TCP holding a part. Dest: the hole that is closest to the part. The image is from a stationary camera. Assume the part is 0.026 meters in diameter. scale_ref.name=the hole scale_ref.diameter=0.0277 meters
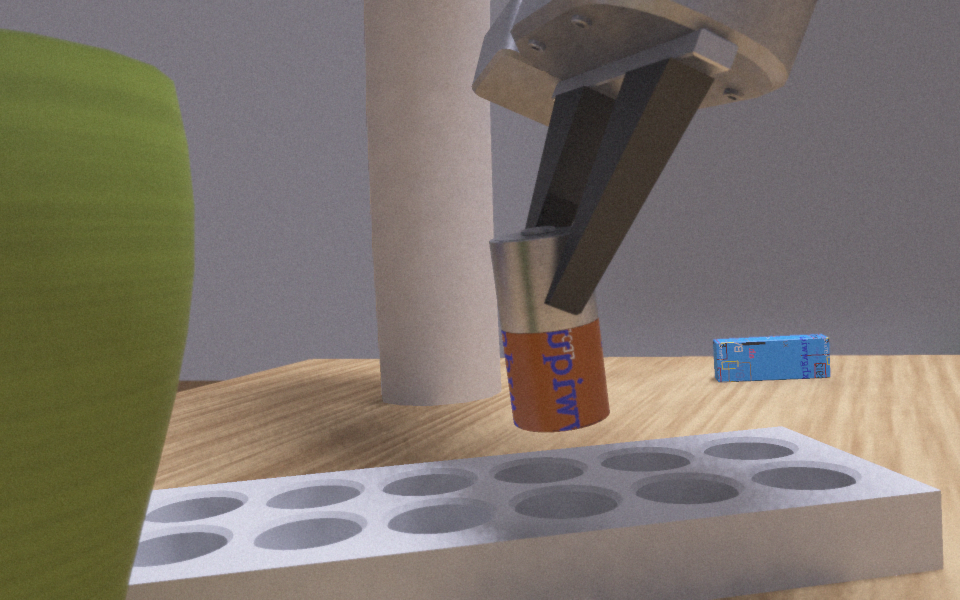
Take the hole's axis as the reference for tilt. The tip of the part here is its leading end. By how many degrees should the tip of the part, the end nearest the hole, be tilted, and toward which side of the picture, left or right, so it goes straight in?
3.6° to the left

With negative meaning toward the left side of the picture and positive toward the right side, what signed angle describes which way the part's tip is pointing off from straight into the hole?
+3.6°

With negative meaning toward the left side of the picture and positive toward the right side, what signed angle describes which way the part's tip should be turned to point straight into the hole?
-3.6°

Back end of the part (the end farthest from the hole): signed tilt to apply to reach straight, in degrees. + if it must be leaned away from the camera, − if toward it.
5.4°
